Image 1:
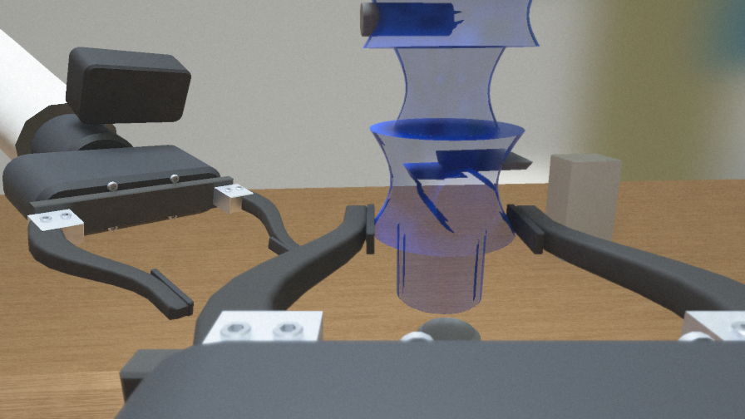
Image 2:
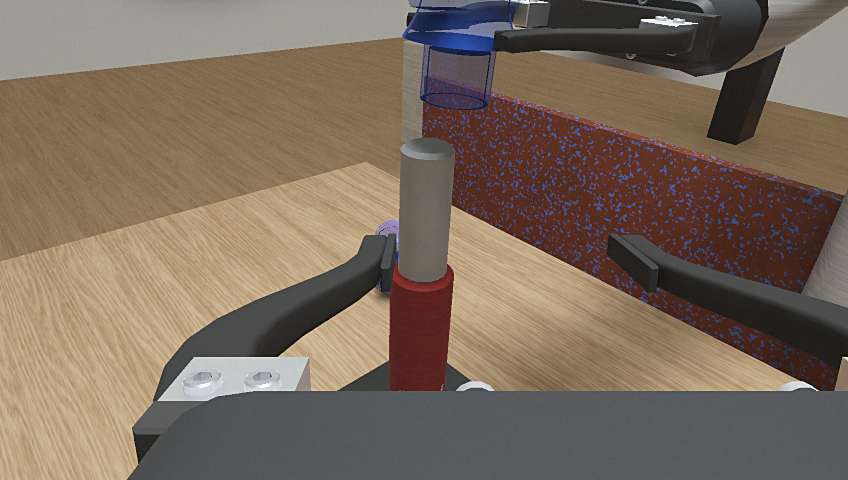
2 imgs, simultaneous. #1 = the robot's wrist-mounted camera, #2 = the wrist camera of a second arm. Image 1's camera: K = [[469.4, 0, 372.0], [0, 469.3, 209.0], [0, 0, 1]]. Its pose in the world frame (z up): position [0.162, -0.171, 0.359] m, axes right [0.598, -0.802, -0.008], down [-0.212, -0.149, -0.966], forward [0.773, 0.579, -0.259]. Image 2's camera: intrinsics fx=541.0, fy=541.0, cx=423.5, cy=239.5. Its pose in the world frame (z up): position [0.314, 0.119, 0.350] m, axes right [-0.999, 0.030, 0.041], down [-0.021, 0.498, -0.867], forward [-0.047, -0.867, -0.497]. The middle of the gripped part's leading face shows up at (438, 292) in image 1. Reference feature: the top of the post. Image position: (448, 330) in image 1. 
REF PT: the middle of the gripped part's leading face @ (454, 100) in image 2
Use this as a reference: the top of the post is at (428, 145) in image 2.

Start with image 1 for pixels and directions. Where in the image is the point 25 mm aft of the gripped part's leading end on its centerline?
(441, 223)

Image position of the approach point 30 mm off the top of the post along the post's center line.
(451, 253)

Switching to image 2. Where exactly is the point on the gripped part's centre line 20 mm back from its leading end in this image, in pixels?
(460, 49)

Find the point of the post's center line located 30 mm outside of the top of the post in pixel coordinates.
(431, 73)

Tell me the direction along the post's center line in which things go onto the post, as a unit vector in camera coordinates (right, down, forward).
[-0.04, 0.87, 0.50]

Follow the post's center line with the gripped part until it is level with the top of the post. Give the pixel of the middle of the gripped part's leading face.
(451, 145)

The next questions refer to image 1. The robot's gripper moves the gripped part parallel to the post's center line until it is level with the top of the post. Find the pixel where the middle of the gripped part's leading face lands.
(437, 342)

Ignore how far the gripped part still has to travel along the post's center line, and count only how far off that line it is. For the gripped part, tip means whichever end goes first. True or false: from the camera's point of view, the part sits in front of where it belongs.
True

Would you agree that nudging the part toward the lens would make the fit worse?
Yes

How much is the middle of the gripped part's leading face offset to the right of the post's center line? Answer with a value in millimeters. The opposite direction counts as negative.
-4

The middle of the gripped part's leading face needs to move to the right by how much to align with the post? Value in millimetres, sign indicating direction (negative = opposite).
4

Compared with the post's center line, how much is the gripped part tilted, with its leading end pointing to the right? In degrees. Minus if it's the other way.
-0.6

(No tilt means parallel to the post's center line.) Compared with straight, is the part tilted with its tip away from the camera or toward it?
It's tilted with its tip away from the camera.

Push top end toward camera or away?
away

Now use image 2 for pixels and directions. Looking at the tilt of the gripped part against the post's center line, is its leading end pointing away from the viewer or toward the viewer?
Toward

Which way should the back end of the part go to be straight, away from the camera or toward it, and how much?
Toward the camera, 2.1 degrees.
